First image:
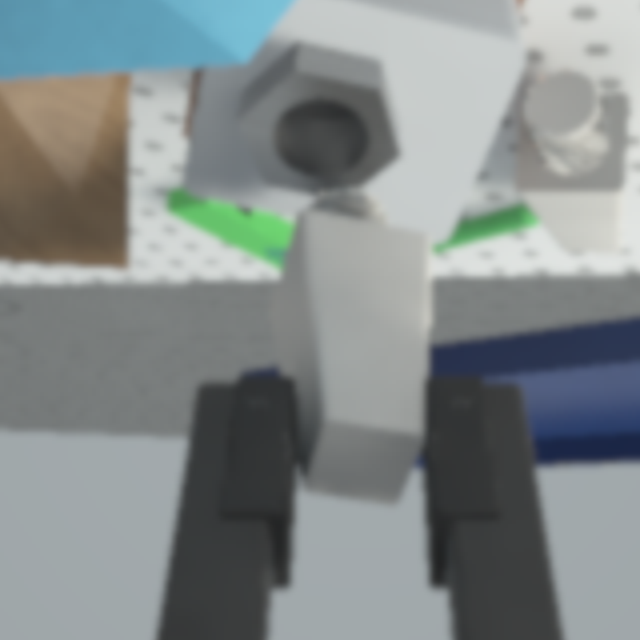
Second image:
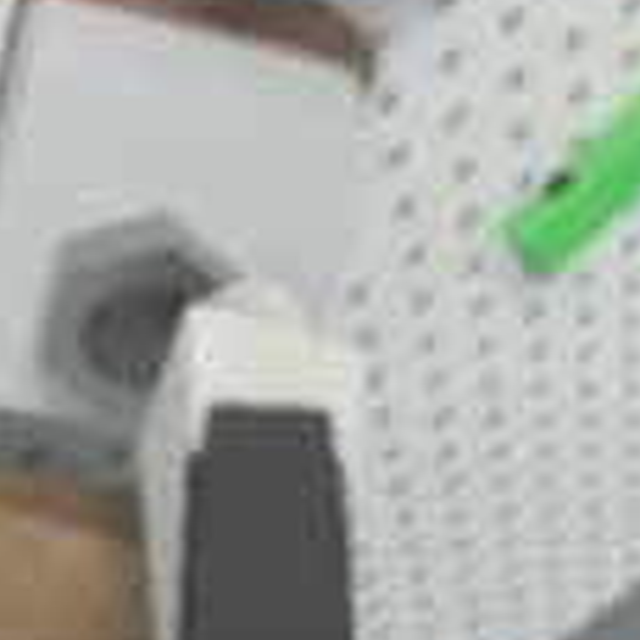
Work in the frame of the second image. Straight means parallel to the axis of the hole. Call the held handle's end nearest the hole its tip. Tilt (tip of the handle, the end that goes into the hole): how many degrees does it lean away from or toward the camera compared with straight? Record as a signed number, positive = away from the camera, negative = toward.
4°
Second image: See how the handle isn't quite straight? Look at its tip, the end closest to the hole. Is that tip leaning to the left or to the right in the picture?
Right
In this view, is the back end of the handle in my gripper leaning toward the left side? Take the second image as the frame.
Yes
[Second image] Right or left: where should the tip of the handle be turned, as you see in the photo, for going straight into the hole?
left
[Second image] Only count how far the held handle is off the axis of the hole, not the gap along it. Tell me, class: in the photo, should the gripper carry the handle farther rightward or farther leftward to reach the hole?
It should carry it farther leftward.
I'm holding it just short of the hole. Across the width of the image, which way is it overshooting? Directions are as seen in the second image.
To the right.
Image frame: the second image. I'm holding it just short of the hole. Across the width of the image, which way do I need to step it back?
To the left.
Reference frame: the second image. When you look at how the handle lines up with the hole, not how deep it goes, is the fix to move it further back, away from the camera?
Yes
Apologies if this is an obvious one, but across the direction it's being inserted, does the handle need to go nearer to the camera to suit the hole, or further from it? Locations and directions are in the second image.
further
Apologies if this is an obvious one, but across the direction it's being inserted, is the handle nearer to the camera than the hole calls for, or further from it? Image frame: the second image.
nearer
